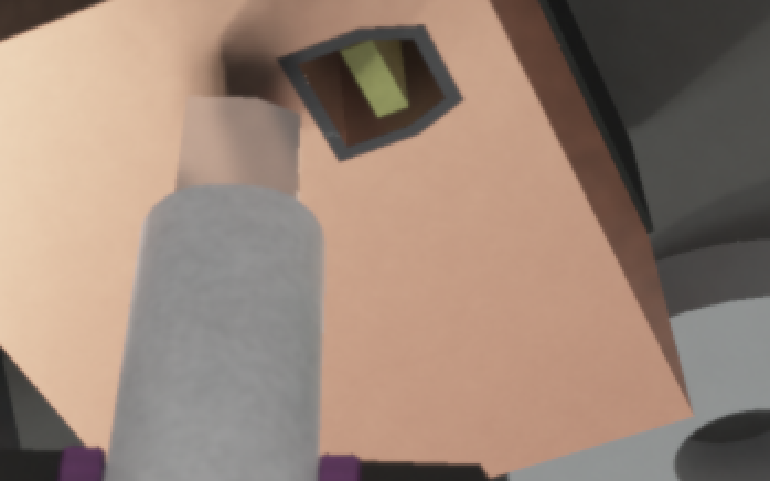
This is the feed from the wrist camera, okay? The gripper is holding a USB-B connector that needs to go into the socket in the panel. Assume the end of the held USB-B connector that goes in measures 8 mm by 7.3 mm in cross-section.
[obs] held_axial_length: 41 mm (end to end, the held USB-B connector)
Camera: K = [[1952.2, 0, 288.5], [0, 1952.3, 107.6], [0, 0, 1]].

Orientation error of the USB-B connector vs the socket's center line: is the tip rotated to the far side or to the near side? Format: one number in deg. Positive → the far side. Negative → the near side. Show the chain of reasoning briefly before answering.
If it were straight, the USB-B connector would be seen about 43° from end-on
It's seen about 39° from end-on
Its back end leans 43 - 39 = 4° to the near side, so its tip points to the far side
Final answer: 4
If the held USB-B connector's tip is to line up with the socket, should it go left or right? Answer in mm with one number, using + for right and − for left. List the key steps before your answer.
Tip at (244, 144), socket at (375, 87)
Gap along the axis ≈ 2.6 mm
Pushed straight in, it lands at (243, 117)
Its miss has a component of 134.1 px left
Scale that way ≈ 15.26 px/mm
Offset = 134.1 / 15.26 = 8.8 mm
Final answer: 8.8
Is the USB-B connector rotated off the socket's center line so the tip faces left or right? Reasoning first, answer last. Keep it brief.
Tip at (244, 144)
20 mm back along its center line: (225, 364)
If it were straight, that would be at (254, 383)
The difference has a component of 26.9 px left
At about 17.51 px/mm, that's 26.9 / 17.51 = 1.5 mm
Its back end leans asin(1.5 / 20) = 4° that way, so its tip points right
Final answer: Right
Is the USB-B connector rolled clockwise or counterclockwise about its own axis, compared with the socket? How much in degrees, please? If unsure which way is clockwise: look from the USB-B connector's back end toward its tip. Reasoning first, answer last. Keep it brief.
Across its tip, its midline runs from (188, 142) to (301, 145)
Matched to the socket, that would run from (194, 160) to (296, 127)
So it's rolled about 24° clockwise
Final answer: 24° clockwise
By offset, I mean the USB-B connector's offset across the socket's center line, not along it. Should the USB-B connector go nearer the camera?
Yes
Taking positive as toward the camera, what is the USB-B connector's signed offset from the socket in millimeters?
-1.8 mm
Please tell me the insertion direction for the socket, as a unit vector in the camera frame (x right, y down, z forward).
[-0.04, -0.67, 0.74]
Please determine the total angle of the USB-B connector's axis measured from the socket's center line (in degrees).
7
